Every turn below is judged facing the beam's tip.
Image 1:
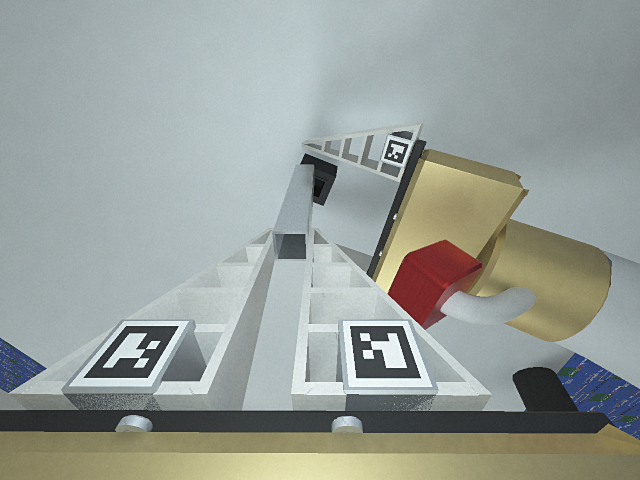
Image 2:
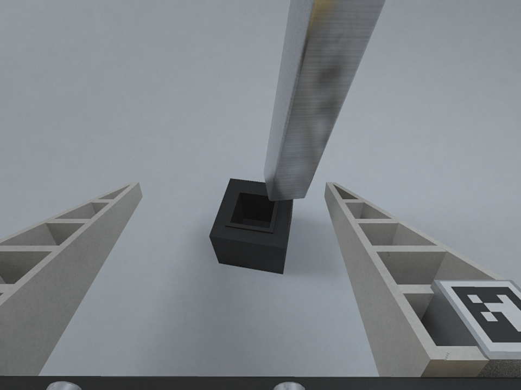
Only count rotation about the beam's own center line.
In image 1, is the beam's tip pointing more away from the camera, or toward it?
Away
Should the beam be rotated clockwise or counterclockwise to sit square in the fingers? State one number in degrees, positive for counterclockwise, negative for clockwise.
0
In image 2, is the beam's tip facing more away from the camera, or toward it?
Away
